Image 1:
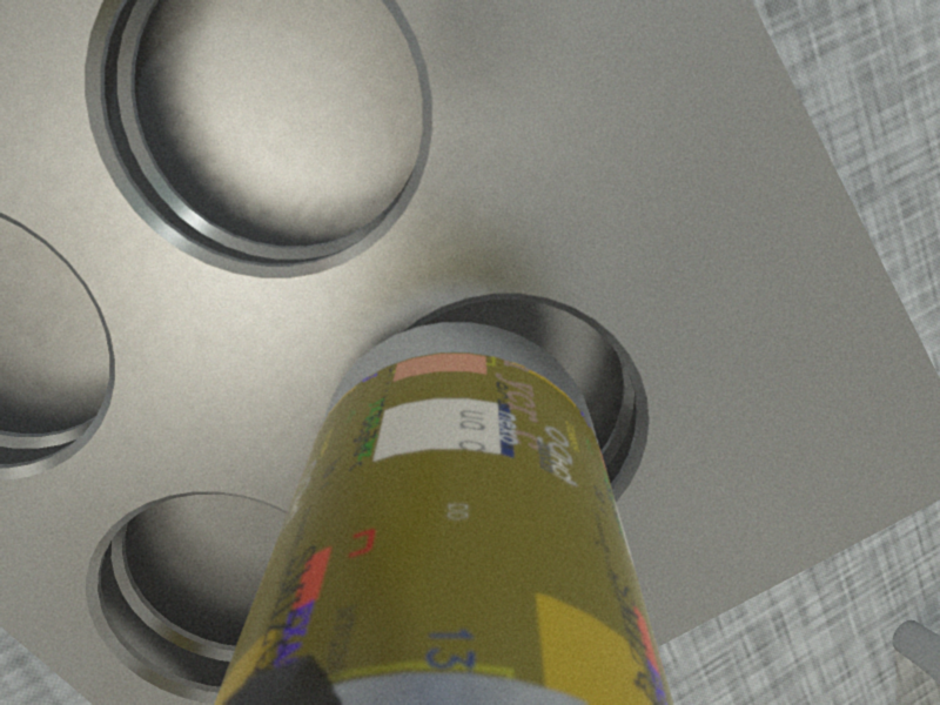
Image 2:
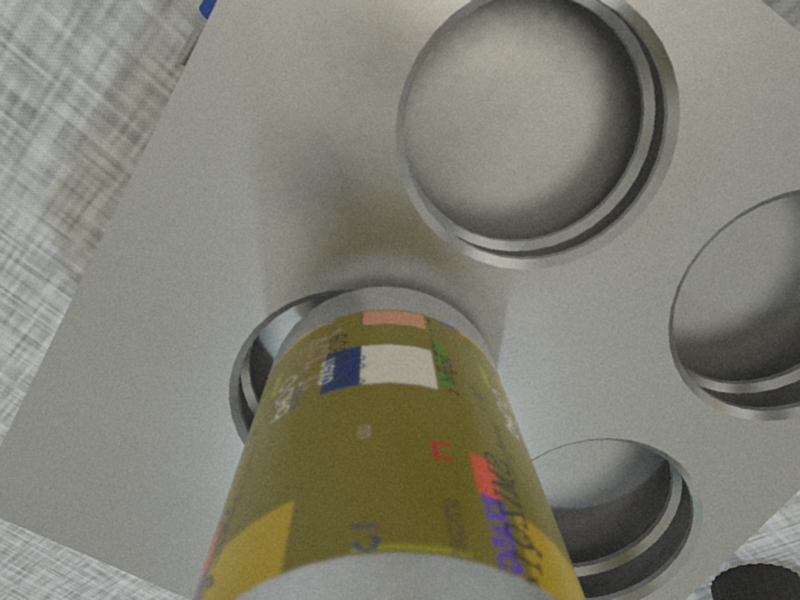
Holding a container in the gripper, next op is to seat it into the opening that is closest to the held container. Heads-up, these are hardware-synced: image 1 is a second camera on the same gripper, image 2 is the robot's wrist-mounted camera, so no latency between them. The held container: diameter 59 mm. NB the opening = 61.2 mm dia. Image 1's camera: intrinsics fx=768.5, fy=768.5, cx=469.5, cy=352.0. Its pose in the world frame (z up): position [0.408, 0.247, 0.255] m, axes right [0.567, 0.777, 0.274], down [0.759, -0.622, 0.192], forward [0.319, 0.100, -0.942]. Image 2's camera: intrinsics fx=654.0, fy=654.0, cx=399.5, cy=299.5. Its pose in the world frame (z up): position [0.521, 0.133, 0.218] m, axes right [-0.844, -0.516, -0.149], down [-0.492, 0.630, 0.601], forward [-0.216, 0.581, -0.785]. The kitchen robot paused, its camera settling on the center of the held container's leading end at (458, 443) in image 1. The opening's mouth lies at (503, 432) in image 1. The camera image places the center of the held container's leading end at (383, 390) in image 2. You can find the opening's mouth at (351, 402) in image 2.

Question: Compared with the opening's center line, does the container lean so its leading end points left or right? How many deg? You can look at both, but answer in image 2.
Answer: Left, 0.7°
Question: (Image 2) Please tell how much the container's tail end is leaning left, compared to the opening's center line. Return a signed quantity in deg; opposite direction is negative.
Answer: -0.7
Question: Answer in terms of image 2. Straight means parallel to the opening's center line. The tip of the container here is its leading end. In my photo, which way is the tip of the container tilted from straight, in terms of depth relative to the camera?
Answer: Away from the camera
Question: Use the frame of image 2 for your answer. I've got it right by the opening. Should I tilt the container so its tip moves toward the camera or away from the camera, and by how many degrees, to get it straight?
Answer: Tip toward the camera, 1.9°
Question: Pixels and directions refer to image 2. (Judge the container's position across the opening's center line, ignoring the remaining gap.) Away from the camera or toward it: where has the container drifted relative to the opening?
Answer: Toward it
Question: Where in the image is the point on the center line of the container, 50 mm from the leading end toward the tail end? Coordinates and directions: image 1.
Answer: (451, 599)
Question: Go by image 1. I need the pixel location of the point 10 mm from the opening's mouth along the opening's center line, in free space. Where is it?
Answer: (506, 454)
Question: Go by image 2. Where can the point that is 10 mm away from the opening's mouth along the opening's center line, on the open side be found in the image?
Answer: (349, 423)
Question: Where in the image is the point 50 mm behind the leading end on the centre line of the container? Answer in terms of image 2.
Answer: (386, 515)
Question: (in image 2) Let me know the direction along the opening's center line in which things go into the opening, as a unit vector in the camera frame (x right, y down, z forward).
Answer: [-0.02, -0.38, 0.93]
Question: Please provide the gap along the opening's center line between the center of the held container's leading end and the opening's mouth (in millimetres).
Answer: 3 mm
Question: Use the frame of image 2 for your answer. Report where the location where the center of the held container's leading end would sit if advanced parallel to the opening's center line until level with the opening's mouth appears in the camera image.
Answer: (383, 385)
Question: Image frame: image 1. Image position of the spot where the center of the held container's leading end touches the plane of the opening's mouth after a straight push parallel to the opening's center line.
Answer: (458, 437)
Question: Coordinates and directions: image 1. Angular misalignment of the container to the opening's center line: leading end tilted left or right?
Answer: Right
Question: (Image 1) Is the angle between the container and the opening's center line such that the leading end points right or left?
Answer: Right
